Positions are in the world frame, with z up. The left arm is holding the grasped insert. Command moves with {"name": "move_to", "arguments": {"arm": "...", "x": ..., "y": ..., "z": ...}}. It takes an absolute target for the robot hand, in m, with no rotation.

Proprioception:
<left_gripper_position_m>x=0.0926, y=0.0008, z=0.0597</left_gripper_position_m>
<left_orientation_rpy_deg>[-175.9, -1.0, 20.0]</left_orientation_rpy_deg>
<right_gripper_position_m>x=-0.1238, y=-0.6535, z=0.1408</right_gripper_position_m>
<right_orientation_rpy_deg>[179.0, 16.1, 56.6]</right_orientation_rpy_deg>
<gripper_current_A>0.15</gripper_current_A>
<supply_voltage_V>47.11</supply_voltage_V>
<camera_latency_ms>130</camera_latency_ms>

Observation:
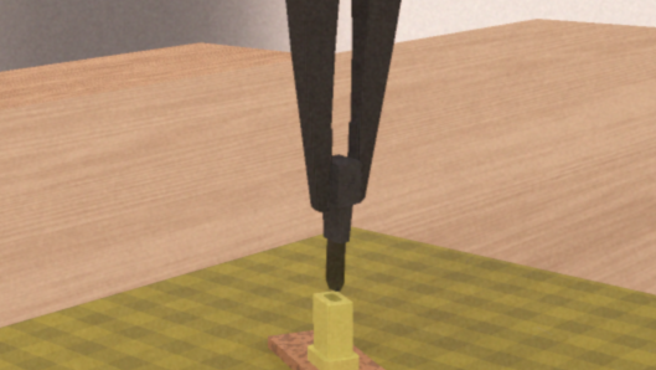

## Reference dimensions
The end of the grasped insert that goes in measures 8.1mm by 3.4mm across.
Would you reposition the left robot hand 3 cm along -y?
{"name": "move_to", "arguments": {"arm": "left", "x": 0.0926, "y": -0.0292, "z": 0.0597}}
